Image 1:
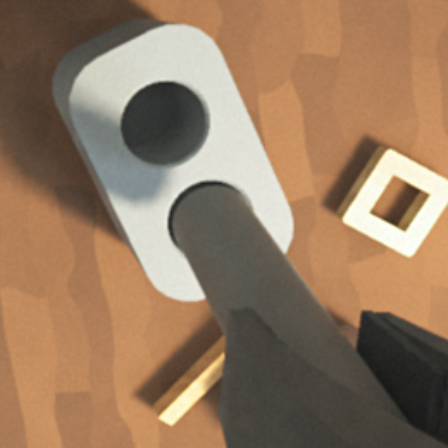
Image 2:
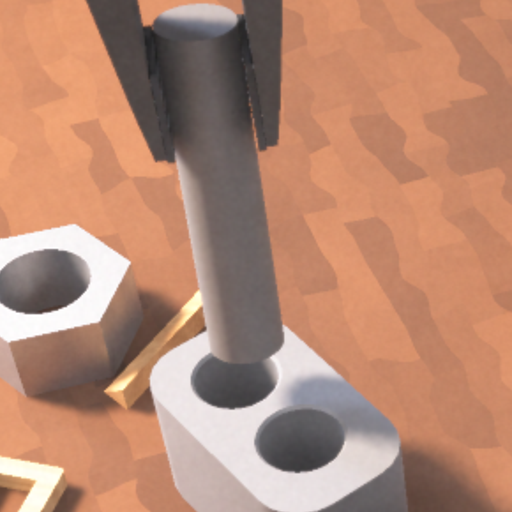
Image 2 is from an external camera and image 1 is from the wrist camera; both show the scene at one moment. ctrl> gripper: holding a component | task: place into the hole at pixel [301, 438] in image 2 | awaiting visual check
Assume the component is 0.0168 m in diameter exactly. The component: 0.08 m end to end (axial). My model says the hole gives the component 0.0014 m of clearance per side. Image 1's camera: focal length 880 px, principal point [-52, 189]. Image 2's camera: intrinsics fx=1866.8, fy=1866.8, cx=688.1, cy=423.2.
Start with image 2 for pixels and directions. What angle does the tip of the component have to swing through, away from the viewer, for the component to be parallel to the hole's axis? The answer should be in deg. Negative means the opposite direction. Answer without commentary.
9
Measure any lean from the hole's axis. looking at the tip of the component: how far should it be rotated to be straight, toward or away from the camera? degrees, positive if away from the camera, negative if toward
+9°
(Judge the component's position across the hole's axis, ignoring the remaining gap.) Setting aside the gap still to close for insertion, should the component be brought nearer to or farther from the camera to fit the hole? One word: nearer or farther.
nearer
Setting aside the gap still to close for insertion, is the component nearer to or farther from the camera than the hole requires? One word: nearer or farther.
farther
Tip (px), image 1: [211, 221]
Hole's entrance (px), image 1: [164, 123]
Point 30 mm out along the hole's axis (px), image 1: [200, 147]
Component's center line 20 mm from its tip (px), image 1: [237, 264]
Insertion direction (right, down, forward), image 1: [0.00, -0.23, 0.97]
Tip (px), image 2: [247, 341]
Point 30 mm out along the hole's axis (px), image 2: [285, 346]
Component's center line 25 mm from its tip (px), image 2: [232, 249]
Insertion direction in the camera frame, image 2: [-0.04, 0.67, 0.74]
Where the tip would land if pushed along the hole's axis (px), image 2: [255, 385]
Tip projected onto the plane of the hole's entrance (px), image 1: [193, 205]
